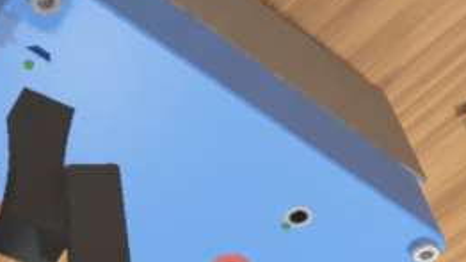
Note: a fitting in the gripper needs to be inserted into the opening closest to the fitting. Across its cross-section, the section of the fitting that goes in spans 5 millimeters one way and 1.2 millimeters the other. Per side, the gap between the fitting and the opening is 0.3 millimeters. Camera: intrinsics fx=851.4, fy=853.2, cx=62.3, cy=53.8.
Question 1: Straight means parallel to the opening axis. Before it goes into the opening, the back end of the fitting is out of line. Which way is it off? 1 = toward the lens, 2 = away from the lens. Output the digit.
1

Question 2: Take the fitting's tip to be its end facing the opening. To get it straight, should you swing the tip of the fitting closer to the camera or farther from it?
closer

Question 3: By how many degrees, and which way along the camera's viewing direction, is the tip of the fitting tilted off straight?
5° away from the camera

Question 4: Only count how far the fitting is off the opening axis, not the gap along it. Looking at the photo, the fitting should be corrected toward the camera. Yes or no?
Yes

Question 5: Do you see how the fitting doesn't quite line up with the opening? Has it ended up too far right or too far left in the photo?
It's ended up too far right.

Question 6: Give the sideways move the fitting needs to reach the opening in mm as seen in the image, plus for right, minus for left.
-0.8 mm

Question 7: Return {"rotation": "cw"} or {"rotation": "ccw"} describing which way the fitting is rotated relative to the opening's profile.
{"rotation": "ccw"}

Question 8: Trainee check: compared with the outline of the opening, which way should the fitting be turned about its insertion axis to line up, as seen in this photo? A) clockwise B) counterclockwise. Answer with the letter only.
A
